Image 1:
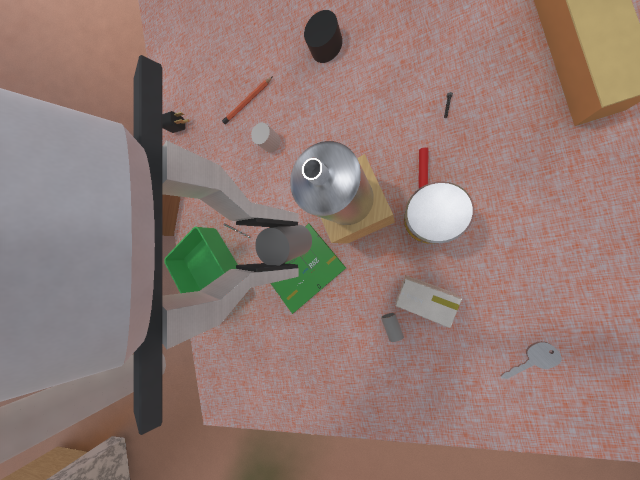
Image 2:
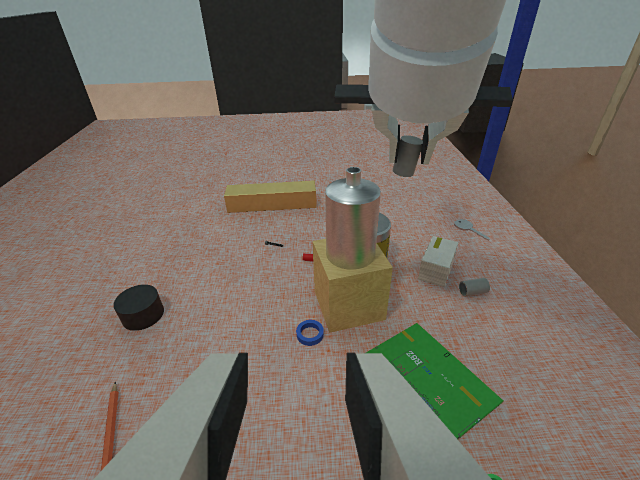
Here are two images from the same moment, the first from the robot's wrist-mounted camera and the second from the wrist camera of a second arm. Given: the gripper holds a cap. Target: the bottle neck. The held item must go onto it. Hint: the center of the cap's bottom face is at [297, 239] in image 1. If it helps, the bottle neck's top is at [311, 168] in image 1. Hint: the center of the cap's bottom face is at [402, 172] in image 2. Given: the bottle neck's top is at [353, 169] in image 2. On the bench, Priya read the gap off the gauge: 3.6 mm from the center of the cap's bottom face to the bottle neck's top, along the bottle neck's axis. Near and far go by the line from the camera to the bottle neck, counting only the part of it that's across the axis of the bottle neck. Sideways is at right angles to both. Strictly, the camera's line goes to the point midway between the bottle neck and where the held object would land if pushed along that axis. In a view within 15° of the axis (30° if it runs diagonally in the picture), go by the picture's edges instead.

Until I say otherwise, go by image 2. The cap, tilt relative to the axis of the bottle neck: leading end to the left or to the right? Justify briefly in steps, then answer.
Leading end at [402, 172]
20 mm back along its center line: [409, 150]
If it were straight, that would be at [405, 150]
The difference has a component of 3.5 px to the right
At about 1.23 px/mm, that's 3.5 / 1.23 = 2.8 mm
Its tail end leans asin(2.8 / 20) = 8° that way, so its leading end points to the left
Final answer: Left
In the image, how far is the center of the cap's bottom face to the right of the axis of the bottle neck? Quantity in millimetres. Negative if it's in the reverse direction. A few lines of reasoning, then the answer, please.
Leading end at [402, 172], bottle neck at [353, 169]
Gap along the axis ≈ 3.6 mm
Pushed straight on, it lands at [402, 176]
Its miss has a component of 49.1 px to the right
Scale that way ≈ 1.14 px/mm
Offset = 49.1 / 1.14 = 43.1 mm
Final answer: +43.1
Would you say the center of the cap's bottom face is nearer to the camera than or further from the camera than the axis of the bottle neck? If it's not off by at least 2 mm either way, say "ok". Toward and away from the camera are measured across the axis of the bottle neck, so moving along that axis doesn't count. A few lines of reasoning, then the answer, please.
Image 2: leading end at [402, 172], bottle neck at [353, 169]
Image 1: leading end at [297, 239], bottle neck at [311, 168]
Let g be the gap along the axis, d the offset away from image 2's camera, and s the offset to the right in image 2
s ≈ 43.0 mm
In image 2 it looks -1.1 mm out along the axis: 0.91 g + 0.42 d - 0.03 s = -1.1
In image 1 it looks -18.8 mm out along the axis: 0.48 g - 0.65 d - 0.59 s = -18.8
Solving: g = 3.6 mm, d = -7.4 mm
Final answer: Nearer
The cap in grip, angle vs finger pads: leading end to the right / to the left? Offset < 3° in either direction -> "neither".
Left
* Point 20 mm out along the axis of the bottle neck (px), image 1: [297, 156]
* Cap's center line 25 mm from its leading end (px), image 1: [276, 246]
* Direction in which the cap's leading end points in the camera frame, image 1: [0.33, -0.14, 0.93]
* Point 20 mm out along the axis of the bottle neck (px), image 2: [354, 148]
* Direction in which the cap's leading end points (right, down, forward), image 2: [-0.12, 0.79, 0.60]
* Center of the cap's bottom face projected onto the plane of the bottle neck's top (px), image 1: [300, 240]
